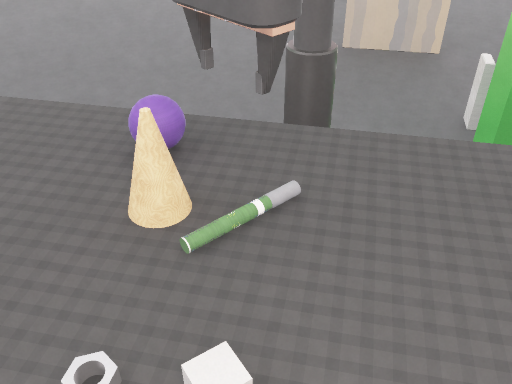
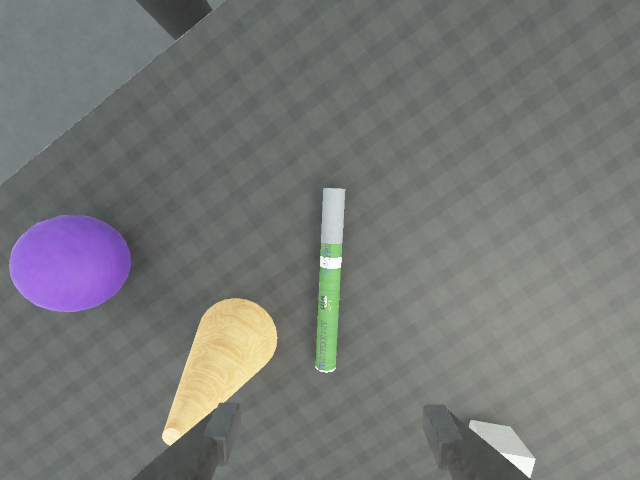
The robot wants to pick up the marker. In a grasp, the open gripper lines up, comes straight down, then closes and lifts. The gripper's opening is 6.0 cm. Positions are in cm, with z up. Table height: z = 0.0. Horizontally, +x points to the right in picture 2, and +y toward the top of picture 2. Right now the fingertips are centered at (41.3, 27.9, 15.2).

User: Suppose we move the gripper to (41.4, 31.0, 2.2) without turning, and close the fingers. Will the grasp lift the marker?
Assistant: No.

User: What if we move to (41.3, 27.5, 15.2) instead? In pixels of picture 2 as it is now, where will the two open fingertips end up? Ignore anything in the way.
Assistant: (241, 426) and (421, 428)

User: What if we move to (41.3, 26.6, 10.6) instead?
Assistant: (268, 376) and (394, 377)

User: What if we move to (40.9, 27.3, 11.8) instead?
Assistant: (252, 376) and (390, 377)

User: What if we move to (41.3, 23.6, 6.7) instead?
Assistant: (281, 388) and (380, 388)

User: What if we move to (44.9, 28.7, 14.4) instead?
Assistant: (347, 381) and (522, 383)

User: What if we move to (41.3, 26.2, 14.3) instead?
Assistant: (248, 442) and (413, 444)
